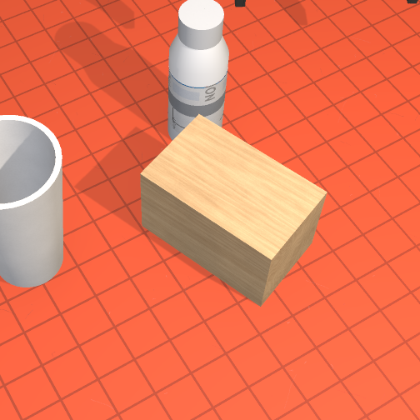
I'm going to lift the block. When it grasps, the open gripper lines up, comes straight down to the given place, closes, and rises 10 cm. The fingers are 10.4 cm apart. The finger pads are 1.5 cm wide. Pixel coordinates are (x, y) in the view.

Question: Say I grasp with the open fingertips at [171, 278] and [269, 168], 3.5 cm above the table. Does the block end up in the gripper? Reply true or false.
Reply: true
